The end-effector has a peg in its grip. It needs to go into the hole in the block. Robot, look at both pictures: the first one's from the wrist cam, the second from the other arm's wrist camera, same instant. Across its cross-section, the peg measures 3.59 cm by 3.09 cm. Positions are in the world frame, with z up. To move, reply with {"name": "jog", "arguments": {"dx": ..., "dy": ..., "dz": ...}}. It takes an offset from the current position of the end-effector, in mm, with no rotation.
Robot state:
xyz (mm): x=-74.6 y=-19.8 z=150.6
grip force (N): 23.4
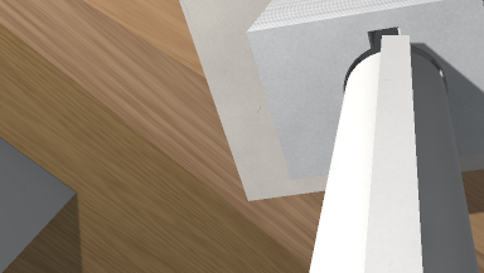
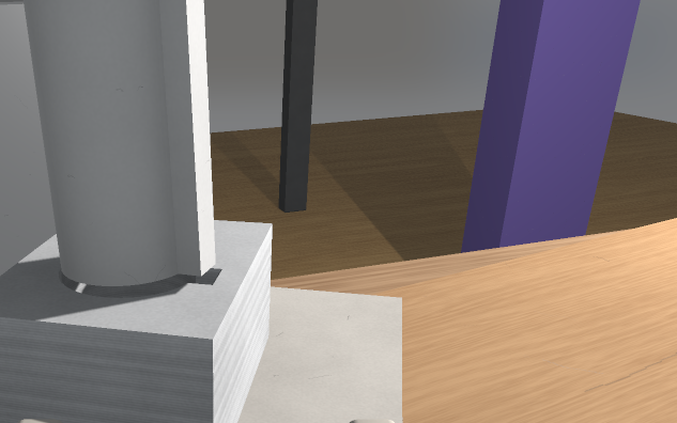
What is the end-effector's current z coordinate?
150.6 mm

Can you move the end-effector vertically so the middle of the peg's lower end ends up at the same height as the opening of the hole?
{"name": "jog", "arguments": {"dx": 0.0, "dy": 0.0, "dz": -2.1}}

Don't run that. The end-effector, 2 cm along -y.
{"name": "jog", "arguments": {"dx": 0.0, "dy": -20.0, "dz": 0.0}}
